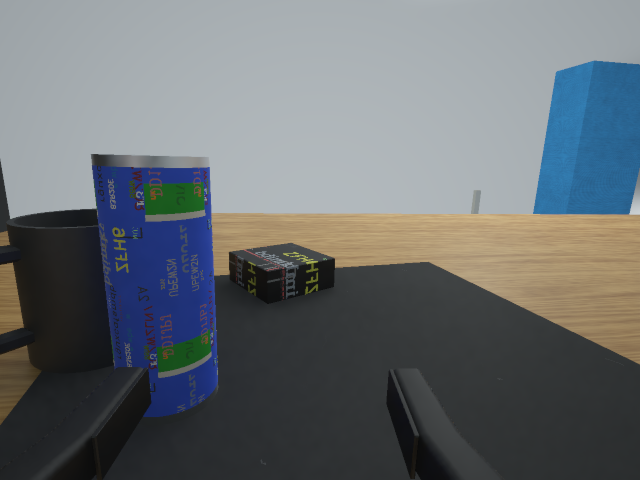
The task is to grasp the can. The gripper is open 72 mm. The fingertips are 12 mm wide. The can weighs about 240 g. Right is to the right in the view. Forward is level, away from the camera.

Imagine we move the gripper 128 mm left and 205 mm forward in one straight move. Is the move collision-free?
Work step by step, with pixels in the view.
Path of the gripper's tip: [270, 385] to [153, 234]
Height above the table: 67 mm to 67 mm
After 73 mm, a finger hits the can at [126, 289].
Answer: No
